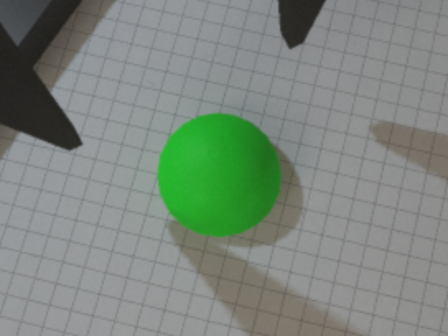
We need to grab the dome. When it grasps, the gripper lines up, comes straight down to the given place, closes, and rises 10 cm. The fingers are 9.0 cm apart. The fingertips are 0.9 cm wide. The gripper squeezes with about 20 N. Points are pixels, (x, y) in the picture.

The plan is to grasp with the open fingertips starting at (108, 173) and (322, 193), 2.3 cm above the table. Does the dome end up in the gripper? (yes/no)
no
